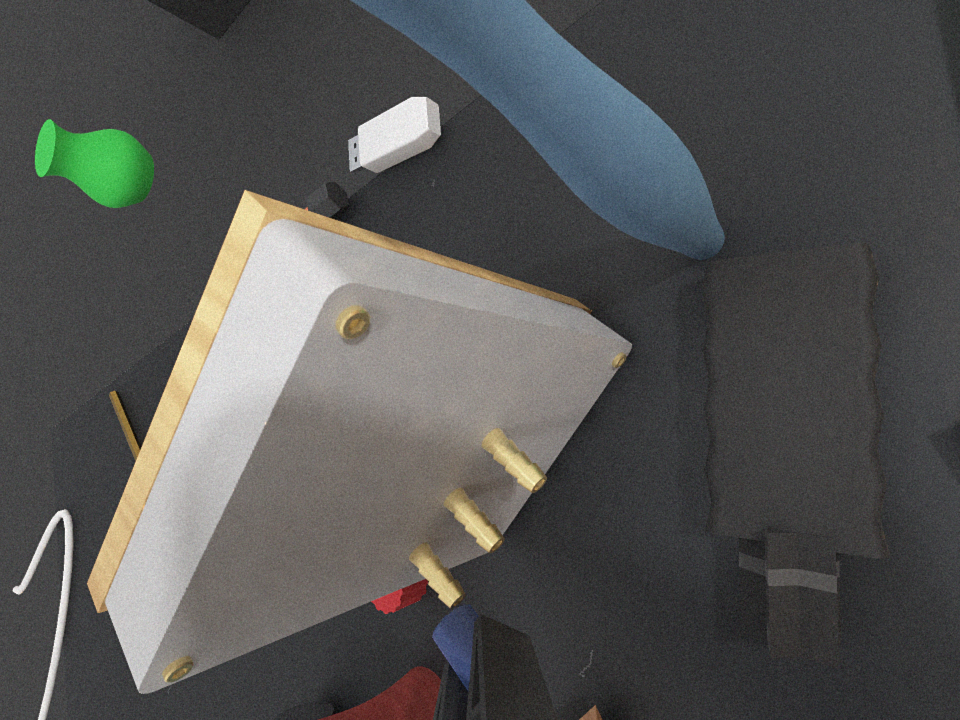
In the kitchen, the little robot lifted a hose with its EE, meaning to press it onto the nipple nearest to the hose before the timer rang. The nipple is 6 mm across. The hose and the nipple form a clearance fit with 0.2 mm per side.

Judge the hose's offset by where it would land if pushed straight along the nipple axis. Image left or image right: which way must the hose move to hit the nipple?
Image right

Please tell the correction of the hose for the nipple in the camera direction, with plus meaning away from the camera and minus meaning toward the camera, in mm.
-3.4 mm

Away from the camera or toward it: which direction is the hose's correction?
Toward the camera.

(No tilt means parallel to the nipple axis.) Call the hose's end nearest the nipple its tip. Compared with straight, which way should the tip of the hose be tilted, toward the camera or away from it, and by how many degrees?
Toward the camera, 6°
